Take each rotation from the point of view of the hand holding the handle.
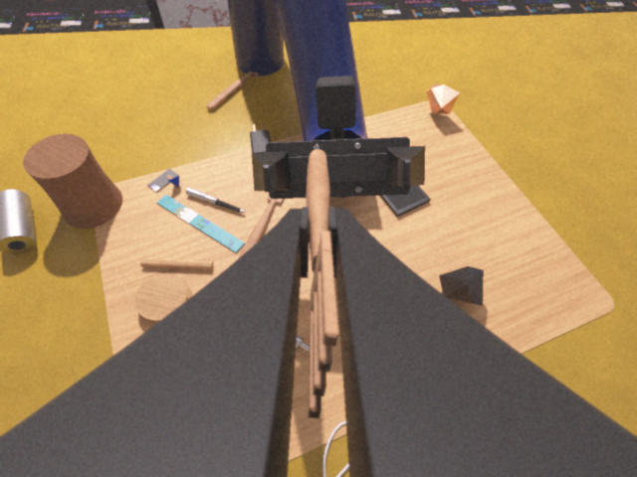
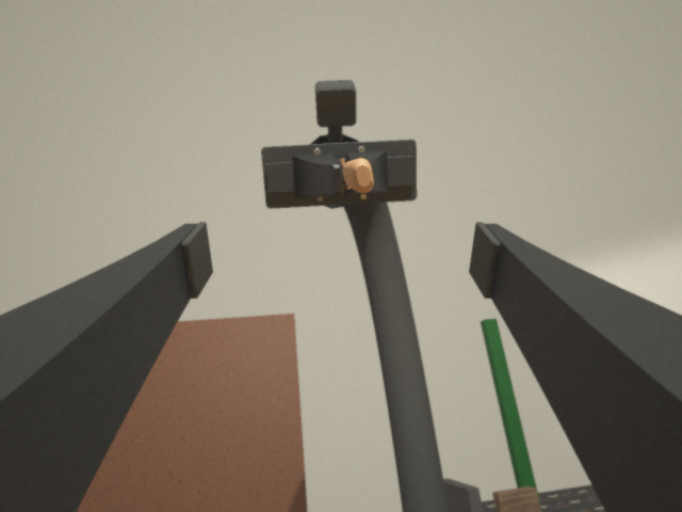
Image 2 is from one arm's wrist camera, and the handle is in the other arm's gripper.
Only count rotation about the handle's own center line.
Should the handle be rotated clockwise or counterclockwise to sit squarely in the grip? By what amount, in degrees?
counterclockwise, 9 deg
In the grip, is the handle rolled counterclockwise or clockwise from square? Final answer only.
clockwise
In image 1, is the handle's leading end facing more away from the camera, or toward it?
away
